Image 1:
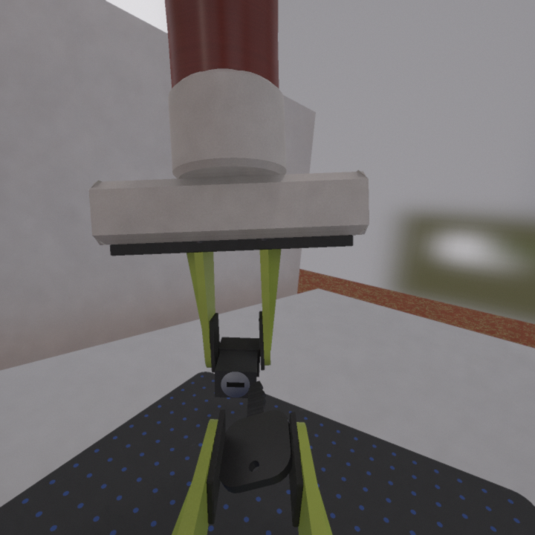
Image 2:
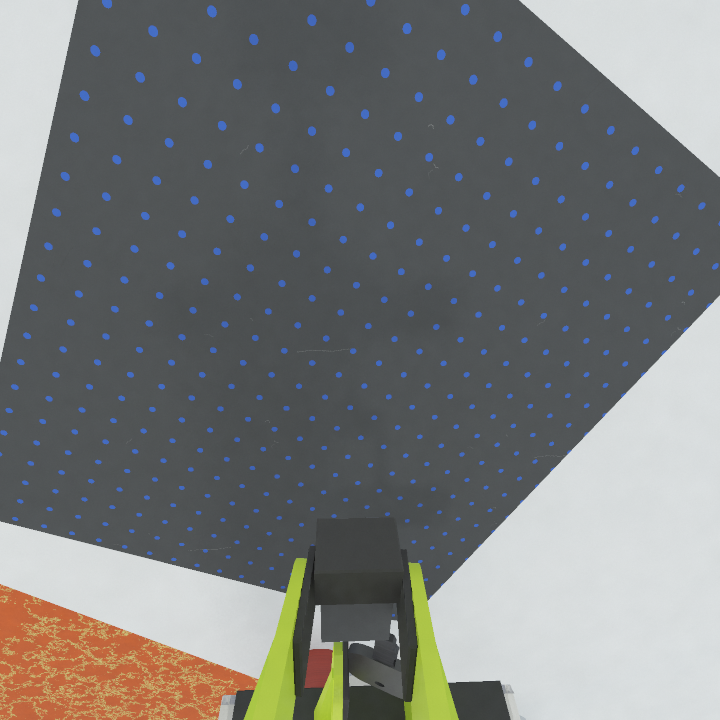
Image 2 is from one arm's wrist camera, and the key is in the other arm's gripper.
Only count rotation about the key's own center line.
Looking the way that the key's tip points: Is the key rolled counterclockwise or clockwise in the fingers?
Counterclockwise
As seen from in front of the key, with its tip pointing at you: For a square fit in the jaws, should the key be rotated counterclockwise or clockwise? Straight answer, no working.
Counterclockwise
